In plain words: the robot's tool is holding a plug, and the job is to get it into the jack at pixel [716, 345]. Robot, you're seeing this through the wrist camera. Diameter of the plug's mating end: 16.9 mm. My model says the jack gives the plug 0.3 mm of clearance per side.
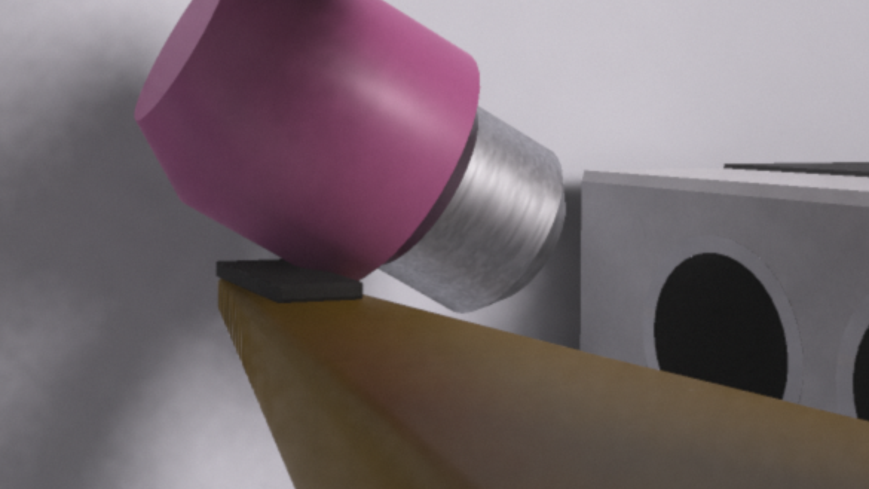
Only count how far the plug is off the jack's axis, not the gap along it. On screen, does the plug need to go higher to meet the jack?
No

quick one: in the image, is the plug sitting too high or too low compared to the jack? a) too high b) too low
a

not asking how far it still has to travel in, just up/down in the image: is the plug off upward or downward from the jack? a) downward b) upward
b

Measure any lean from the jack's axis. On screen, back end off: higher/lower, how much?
Higher, 29.5°
